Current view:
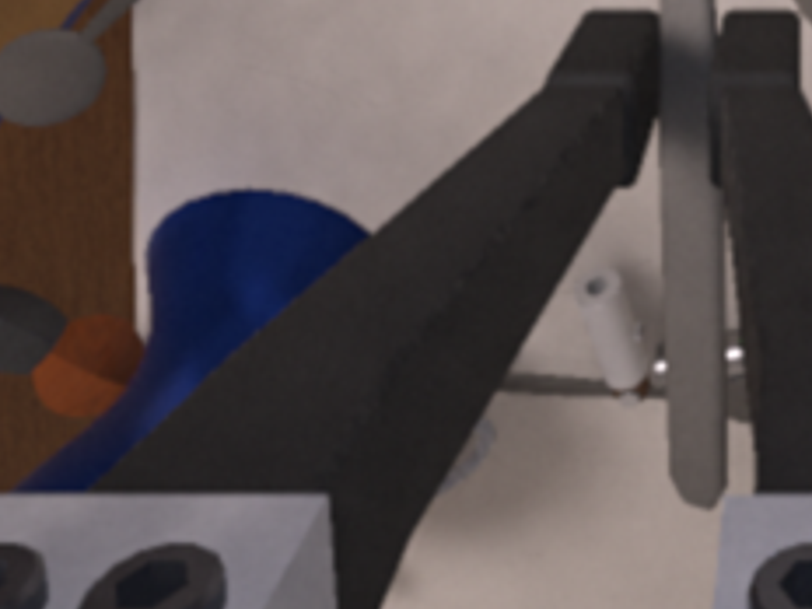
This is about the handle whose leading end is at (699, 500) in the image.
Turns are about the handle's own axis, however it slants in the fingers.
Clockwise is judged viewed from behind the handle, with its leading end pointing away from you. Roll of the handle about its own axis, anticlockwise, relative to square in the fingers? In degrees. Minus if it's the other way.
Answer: -21.0
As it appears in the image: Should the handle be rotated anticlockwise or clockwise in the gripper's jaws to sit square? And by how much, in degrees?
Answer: 21.0° anticlockwise
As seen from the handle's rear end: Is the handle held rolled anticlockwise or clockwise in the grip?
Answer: Clockwise
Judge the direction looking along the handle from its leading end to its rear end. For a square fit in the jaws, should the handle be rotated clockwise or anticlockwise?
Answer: Clockwise
